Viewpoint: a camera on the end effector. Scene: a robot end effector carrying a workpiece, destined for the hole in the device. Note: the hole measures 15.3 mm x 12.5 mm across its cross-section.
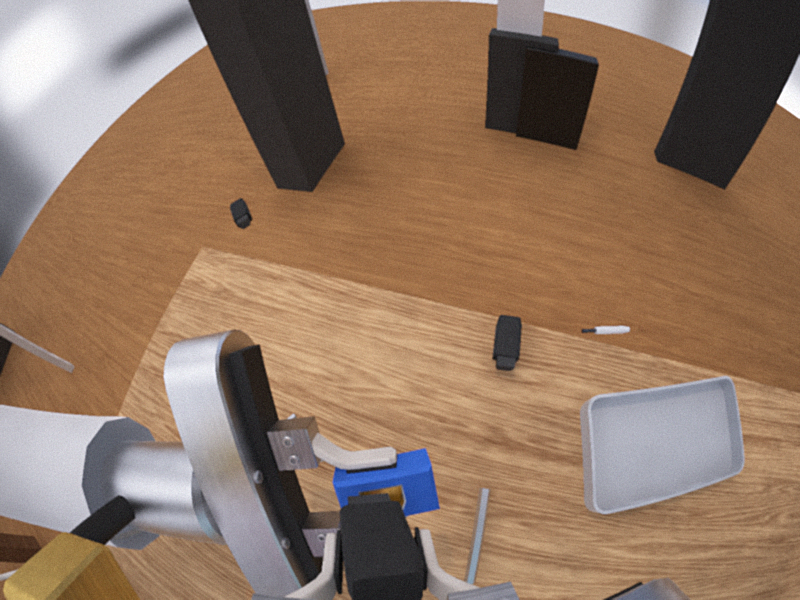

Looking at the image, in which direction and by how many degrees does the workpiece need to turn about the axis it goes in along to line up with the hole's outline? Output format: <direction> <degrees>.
counterclockwise 10
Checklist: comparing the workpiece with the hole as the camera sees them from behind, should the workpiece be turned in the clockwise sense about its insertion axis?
No
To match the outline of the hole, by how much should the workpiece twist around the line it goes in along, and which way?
Anticlockwise, 10°.
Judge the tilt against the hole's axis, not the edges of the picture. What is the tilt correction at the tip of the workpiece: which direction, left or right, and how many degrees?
Right, 7°
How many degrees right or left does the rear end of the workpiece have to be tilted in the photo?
7° left.
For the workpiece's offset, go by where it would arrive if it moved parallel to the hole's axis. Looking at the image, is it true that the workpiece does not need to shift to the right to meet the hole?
No
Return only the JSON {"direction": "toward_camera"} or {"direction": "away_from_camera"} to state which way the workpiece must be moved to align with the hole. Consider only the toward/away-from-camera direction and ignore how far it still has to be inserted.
{"direction": "toward_camera"}
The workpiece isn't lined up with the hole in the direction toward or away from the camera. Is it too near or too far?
Too far
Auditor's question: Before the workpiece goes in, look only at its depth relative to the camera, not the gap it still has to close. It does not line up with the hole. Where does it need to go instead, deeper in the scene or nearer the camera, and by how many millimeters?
Nearer the camera, 1 mm
